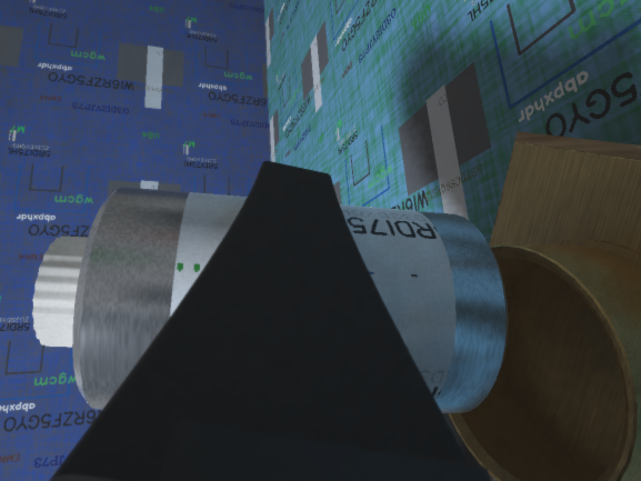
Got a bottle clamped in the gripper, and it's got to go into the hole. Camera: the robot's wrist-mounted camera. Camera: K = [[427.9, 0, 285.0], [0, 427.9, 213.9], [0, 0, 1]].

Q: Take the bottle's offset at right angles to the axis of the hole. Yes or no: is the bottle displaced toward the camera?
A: No
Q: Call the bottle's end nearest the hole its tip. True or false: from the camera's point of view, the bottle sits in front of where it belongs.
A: False
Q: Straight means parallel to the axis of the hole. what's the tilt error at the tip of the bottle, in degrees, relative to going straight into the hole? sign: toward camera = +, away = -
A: +8°
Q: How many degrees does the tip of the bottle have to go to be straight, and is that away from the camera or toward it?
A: 8°, away from the camera
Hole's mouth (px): (506, 365)
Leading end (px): (450, 308)
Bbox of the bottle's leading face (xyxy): [412, 222, 508, 404]
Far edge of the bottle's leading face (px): (412, 316)
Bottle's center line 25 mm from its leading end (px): (364, 304)
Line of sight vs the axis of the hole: 47°
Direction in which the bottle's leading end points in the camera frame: [0.99, 0.08, 0.14]
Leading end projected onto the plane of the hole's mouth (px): (470, 308)
